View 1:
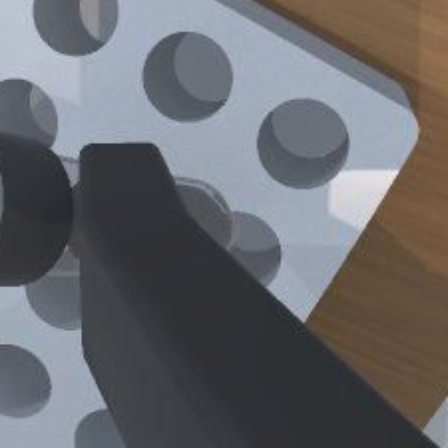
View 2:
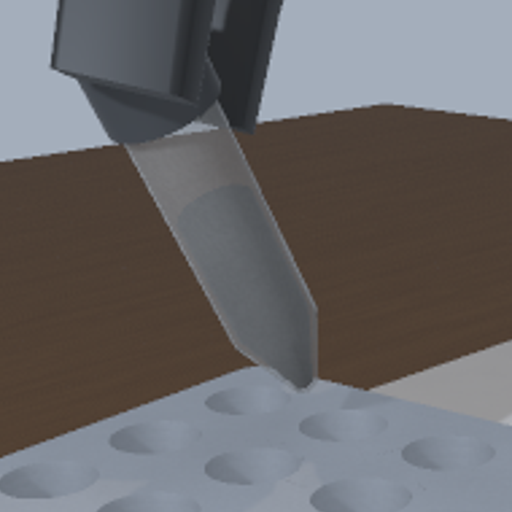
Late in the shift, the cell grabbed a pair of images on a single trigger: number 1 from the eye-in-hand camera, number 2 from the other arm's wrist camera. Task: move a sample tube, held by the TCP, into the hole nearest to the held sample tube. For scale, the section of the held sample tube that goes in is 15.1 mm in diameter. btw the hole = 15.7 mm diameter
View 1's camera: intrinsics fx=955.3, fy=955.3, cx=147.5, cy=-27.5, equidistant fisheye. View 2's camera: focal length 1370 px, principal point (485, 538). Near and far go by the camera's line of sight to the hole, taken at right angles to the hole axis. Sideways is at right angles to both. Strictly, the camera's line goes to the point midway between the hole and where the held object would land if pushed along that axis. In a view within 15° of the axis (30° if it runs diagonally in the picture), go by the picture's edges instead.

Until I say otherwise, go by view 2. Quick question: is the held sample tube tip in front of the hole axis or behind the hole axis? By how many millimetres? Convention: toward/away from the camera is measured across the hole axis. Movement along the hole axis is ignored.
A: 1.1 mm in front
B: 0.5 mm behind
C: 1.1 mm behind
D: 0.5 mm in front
C

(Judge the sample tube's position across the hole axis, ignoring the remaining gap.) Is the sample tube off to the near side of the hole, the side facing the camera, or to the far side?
far

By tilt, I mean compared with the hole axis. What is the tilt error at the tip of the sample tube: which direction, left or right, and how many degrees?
Right, 19.3°

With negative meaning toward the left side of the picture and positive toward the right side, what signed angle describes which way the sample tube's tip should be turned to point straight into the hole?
-19.3°

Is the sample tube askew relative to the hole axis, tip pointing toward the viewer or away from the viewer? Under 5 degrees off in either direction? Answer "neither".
Away

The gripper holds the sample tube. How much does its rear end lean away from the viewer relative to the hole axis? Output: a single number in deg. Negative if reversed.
-18.0
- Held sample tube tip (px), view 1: (229, 230)
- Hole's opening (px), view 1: (236, 254)
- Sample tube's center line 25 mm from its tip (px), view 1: (147, 224)
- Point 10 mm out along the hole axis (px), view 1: (228, 271)
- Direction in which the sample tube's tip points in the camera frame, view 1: [0.54, 0.26, 0.80]
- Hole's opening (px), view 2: (343, 425)
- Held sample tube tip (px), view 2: (305, 386)
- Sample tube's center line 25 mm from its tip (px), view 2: (246, 270)
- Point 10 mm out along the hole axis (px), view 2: (340, 370)
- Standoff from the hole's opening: 7.1 mm
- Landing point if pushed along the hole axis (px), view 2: (308, 424)
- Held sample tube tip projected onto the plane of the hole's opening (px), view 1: (235, 220)

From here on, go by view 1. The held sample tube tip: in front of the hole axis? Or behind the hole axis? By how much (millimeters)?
In front, 5.6 mm

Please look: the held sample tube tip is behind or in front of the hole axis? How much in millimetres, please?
In front, 5.6 mm
